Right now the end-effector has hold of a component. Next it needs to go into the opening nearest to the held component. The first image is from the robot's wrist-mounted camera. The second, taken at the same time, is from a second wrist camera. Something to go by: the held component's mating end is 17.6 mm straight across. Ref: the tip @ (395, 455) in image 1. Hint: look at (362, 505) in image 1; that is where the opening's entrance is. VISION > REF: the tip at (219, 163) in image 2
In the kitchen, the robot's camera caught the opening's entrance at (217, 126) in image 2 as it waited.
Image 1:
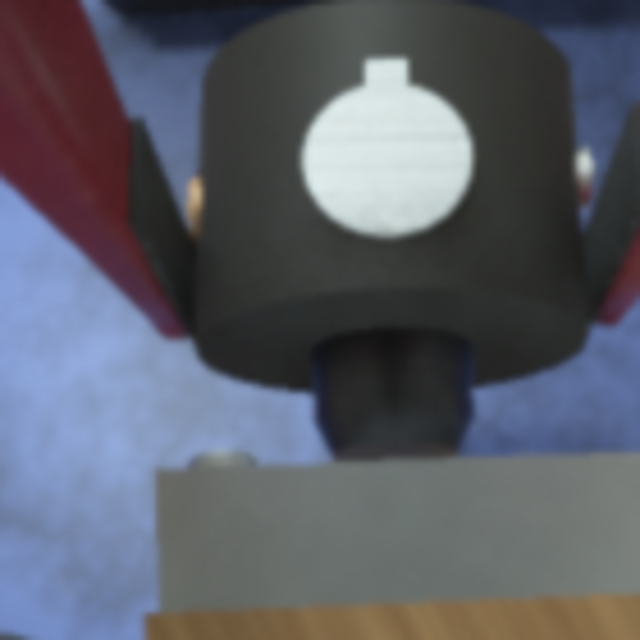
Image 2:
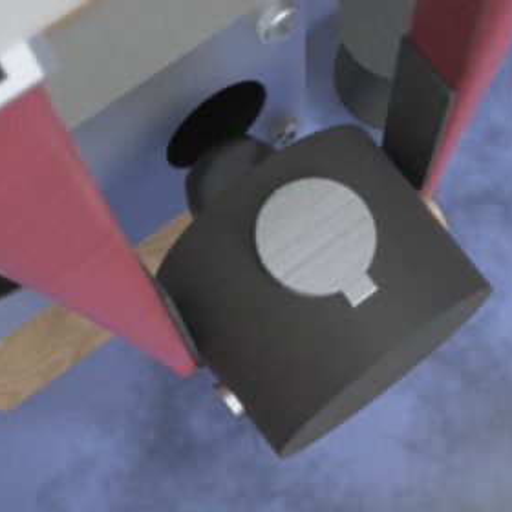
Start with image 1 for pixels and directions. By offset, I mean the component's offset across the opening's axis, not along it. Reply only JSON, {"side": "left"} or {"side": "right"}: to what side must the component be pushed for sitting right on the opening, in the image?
{"side": "left"}
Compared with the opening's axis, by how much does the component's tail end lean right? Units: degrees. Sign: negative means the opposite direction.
0
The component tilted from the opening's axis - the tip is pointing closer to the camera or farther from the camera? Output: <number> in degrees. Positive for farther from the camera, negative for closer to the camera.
0
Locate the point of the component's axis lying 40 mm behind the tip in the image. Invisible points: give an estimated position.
(387, 117)
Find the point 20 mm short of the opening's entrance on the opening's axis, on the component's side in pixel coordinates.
(358, 325)
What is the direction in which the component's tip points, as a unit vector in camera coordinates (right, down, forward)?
[0.05, 0.99, -0.12]
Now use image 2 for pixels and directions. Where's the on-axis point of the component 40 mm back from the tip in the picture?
(372, 357)
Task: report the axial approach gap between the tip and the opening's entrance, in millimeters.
5 mm
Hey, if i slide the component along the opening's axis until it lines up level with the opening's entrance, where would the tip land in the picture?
(198, 138)
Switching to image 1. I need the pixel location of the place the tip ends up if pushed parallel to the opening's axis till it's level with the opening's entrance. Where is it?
(396, 503)
